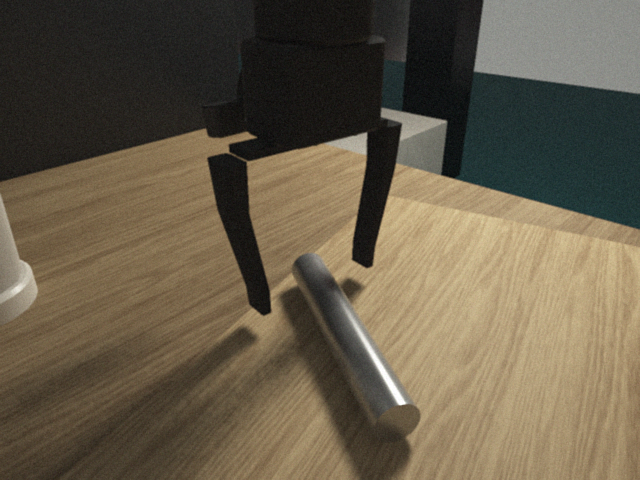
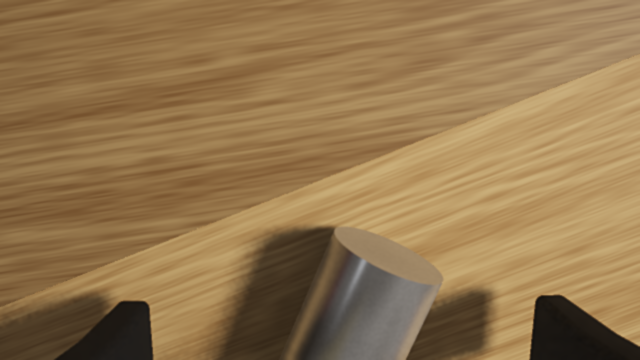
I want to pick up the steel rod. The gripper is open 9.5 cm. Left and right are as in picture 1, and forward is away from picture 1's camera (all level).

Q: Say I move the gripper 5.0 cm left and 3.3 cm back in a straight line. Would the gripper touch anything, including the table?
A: Yes.
